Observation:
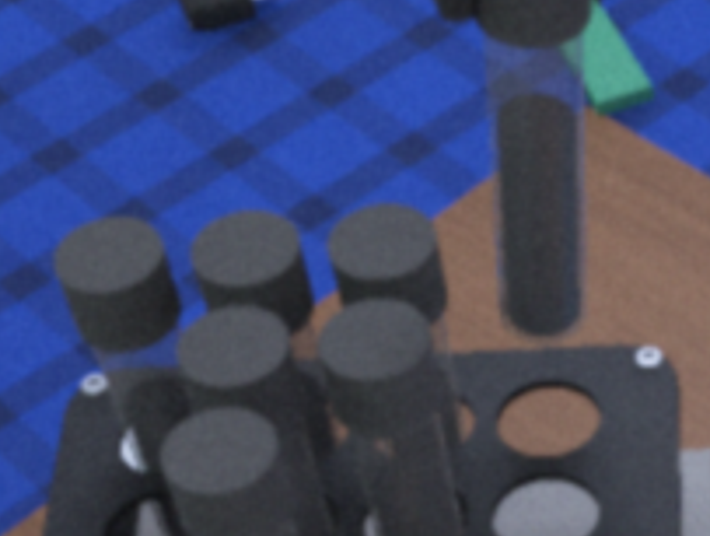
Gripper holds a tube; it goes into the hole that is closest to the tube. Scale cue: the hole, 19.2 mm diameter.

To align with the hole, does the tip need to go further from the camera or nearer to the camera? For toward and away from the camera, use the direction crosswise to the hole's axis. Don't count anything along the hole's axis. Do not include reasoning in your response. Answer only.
nearer
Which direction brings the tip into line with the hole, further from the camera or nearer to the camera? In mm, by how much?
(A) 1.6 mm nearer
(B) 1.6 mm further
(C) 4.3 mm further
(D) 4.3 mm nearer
D
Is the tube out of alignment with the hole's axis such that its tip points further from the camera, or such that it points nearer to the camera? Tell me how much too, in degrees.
further, 1 degree
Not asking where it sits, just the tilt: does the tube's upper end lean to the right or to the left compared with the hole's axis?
right
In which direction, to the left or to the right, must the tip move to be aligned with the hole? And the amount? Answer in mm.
left, 2.0 mm
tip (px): (543, 316)
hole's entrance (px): (547, 417)
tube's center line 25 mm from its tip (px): (539, 206)
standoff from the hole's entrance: 20.4 mm
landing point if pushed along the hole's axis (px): (555, 399)
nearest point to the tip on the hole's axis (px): (535, 334)
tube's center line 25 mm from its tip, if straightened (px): (526, 205)
